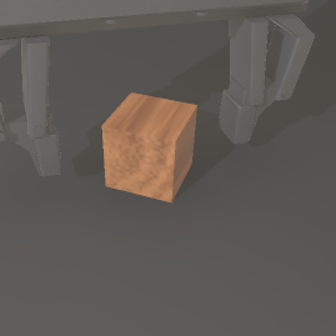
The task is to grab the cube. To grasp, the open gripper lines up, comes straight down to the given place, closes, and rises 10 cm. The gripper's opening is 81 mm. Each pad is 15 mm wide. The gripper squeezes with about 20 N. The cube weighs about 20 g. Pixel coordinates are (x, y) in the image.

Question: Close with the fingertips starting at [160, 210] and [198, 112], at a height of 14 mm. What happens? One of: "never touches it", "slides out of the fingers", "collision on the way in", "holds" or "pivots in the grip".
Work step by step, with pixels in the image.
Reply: Way in: clear.
The fingers overlap it by 18 mm from their tips.
Width at the pads: 32 mm
Once gripped, the pads press on it head-on.
Weight: about 20 g
Center of mass: [151, 146], 14 mm horizontally from the middle of where it's gripped
The pads can hold that.
Answer: holds
